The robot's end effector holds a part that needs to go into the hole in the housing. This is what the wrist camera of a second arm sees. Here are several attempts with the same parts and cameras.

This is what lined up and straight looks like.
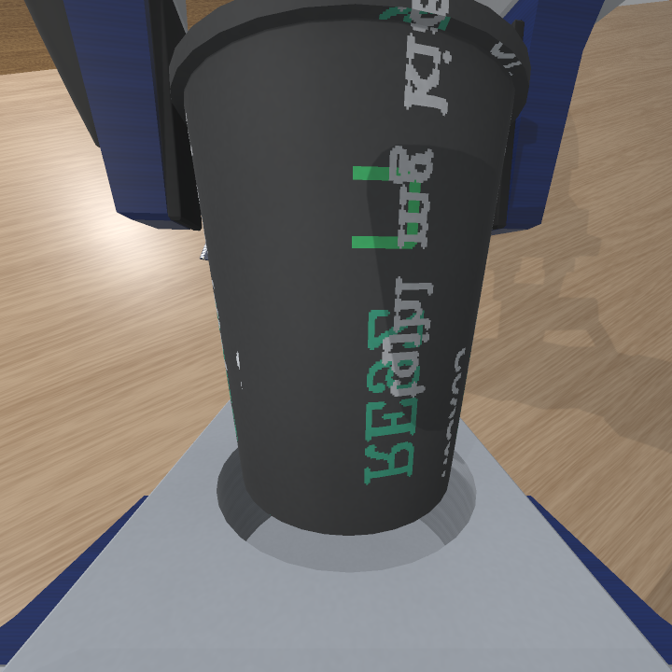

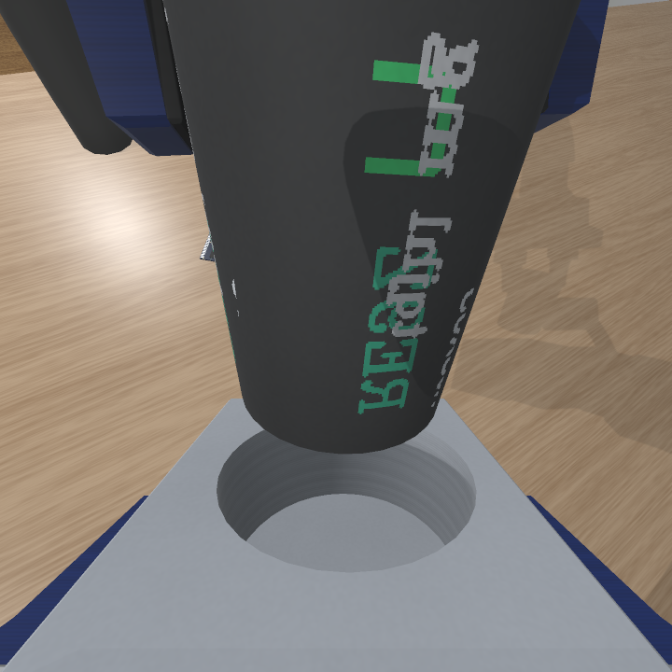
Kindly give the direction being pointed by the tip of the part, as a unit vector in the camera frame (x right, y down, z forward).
[-0.05, 0.89, 0.44]

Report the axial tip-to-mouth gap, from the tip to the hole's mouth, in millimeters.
15 mm

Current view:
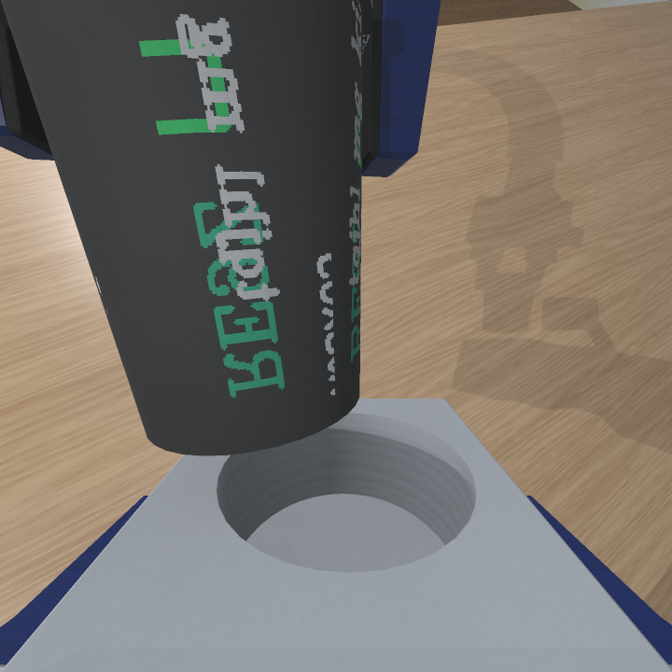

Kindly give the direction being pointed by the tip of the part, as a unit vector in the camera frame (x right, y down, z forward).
[0.09, 0.98, 0.20]

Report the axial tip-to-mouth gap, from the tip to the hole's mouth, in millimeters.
12 mm
